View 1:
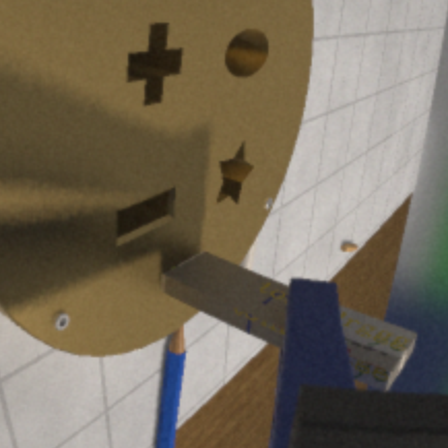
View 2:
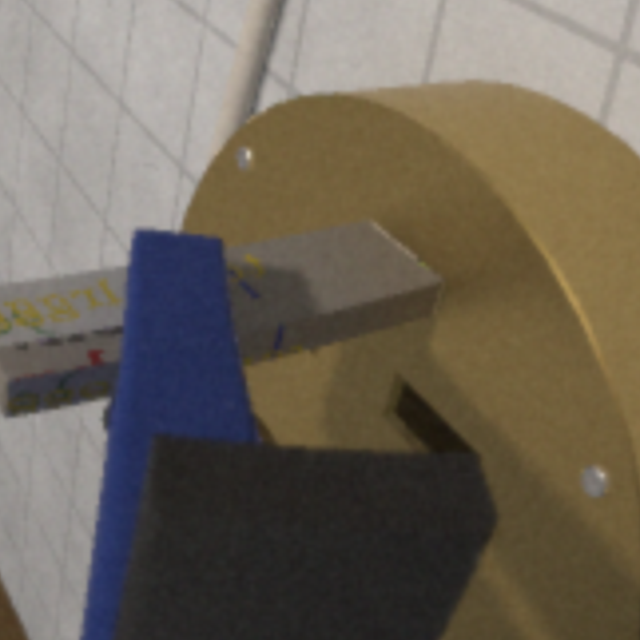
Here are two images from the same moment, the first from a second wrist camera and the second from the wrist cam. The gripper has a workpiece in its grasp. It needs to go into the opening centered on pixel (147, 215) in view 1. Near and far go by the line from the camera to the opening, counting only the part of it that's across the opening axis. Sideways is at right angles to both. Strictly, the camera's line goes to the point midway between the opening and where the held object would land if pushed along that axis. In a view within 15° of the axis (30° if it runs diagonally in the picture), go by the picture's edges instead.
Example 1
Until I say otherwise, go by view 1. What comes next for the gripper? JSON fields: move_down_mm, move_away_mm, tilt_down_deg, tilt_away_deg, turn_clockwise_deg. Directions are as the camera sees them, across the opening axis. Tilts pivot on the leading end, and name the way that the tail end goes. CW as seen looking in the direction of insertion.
{"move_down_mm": -11.1, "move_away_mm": -29.5, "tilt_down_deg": -1, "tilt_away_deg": 2, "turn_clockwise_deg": 0}
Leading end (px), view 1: (182, 270)
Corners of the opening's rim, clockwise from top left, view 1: (120, 214), (172, 191), (171, 216), (120, 240)
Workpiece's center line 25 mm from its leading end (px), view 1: (245, 298)
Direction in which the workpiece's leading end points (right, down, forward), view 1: [-0.88, -0.23, 0.42]
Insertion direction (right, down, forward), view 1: [-0.89, -0.23, 0.39]
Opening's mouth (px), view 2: (429, 436)
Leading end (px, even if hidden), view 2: (403, 265)
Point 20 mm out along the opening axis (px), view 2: (336, 465)
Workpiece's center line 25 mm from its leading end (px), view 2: (286, 293)
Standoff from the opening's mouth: 0.6 mm
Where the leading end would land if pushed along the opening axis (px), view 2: (406, 264)
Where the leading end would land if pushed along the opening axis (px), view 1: (181, 269)
